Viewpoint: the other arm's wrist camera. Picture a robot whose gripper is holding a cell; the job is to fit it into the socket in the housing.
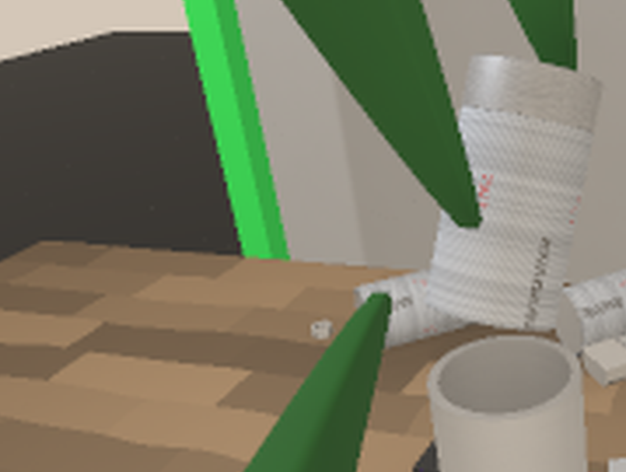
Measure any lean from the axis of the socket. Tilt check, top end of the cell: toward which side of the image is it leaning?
Right
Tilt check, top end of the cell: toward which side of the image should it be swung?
Left
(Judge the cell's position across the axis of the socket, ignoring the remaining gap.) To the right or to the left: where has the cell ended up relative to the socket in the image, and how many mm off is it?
To the left, 2 mm
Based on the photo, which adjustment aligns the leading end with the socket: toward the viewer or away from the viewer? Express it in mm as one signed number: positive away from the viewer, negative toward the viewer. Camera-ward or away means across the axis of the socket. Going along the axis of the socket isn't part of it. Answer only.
-5
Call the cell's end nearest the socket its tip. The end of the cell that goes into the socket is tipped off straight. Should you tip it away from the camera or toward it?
away
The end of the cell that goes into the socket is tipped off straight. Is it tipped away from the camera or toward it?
toward
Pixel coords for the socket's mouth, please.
(504, 374)
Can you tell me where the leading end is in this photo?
(490, 314)
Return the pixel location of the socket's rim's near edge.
(508, 413)
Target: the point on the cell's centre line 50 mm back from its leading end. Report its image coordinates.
(528, 115)
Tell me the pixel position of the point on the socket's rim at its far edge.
(500, 340)
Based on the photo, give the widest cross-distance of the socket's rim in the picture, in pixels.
133 px
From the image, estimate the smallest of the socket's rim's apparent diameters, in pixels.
72 px
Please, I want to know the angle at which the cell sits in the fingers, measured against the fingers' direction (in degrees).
46.9 degrees
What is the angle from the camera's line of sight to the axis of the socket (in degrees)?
57.4 degrees
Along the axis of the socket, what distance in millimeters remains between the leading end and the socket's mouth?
15 mm
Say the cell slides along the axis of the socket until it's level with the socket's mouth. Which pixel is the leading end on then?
(495, 365)
